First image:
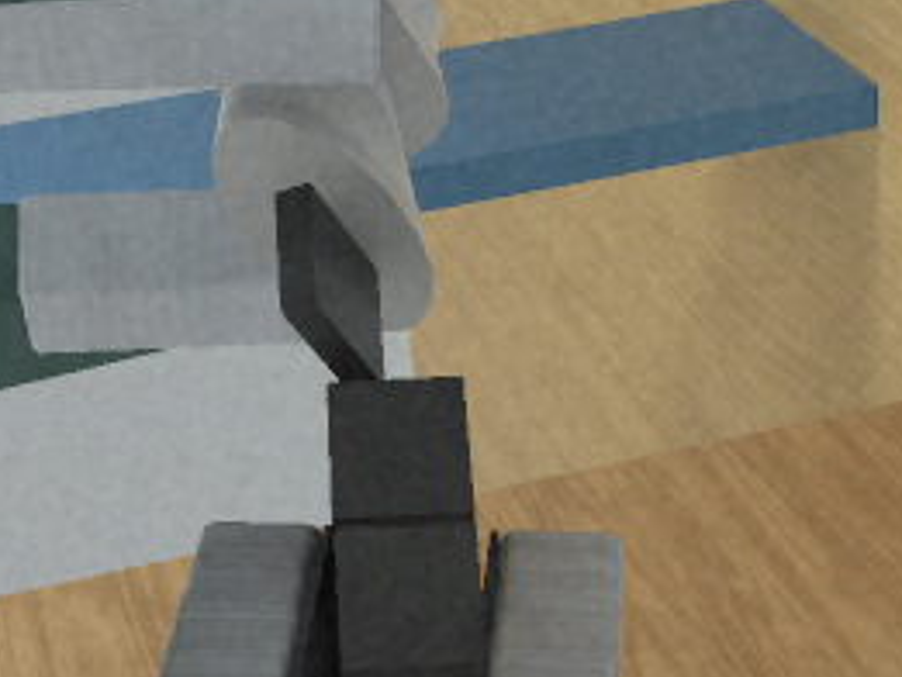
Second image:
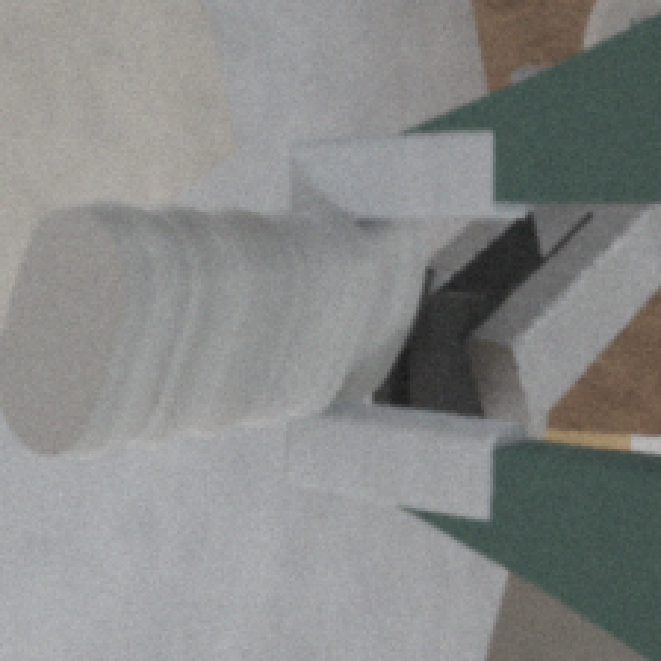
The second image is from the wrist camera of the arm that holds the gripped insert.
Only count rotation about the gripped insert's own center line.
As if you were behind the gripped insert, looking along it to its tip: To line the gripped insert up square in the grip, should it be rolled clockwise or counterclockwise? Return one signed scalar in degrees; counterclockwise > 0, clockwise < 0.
23

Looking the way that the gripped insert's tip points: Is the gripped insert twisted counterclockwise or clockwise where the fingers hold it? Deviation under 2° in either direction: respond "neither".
Clockwise
